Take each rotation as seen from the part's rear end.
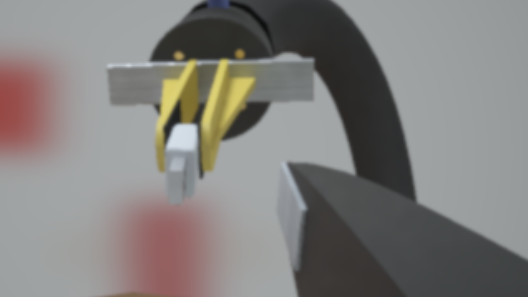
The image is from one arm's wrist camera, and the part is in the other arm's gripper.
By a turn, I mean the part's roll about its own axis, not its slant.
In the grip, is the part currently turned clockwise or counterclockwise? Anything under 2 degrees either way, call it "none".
Counterclockwise

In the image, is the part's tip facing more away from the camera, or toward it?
Toward
